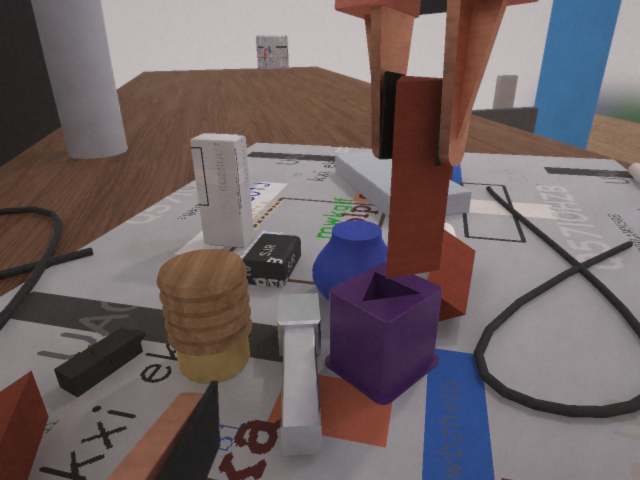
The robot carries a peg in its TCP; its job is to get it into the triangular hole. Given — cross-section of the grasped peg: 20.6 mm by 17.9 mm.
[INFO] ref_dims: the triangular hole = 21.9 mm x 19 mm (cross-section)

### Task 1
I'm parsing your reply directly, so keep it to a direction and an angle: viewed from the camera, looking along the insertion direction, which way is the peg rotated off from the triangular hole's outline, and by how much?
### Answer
counterclockwise 4.1°
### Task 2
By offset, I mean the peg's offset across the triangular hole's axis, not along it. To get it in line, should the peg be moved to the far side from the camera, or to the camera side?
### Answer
To the camera side, 2.1 mm.
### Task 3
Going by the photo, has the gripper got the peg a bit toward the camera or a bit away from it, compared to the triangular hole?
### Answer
A bit away from the camera, 2.1 mm.
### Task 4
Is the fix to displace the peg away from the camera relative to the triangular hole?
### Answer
No
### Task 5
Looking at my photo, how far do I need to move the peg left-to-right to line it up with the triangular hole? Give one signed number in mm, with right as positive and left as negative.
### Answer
-6.4 mm
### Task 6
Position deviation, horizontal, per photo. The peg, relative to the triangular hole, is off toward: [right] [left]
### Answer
Right
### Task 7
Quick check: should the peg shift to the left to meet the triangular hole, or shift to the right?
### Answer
It should shift to the left.
